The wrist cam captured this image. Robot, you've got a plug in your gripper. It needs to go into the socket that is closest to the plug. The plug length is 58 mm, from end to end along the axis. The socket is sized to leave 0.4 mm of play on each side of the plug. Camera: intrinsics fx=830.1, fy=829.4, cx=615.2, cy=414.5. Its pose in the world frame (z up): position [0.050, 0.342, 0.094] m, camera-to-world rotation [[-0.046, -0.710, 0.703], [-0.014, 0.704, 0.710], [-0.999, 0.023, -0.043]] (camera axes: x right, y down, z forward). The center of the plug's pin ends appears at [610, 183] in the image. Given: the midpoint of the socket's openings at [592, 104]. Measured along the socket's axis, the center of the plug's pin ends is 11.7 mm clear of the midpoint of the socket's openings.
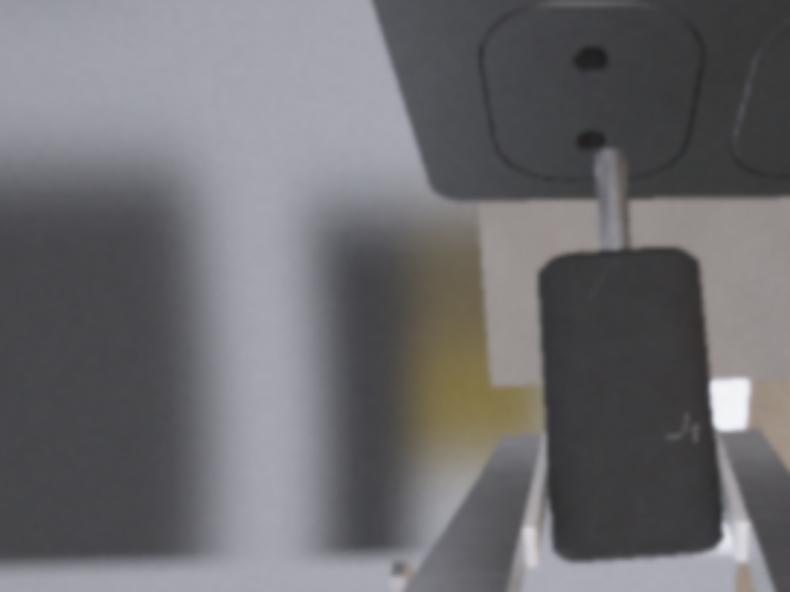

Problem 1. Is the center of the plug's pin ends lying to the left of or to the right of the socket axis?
Right

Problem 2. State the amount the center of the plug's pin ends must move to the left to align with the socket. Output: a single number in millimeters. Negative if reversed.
2

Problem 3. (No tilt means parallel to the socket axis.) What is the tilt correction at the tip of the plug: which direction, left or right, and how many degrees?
Right, 2°

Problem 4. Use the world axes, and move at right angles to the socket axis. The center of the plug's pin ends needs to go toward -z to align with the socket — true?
No

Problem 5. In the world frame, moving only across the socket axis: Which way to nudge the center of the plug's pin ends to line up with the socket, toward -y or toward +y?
-y

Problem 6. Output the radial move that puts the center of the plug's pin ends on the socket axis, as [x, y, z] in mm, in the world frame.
[-1.9, -3.7, 2.6]

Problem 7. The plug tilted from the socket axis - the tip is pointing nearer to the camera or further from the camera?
Nearer

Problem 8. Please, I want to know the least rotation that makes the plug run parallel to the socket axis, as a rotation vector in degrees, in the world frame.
[1, 2, 7]

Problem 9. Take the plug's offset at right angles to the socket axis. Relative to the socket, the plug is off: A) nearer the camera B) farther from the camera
B

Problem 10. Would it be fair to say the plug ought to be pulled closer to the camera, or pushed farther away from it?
pulled
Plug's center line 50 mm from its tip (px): [633, 498]
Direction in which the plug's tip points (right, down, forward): [-0.07, -0.98, 0.19]
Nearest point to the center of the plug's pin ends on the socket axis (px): [594, 167]
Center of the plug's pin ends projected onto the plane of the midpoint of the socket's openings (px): [608, 121]
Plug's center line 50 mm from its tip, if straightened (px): [622, 492]
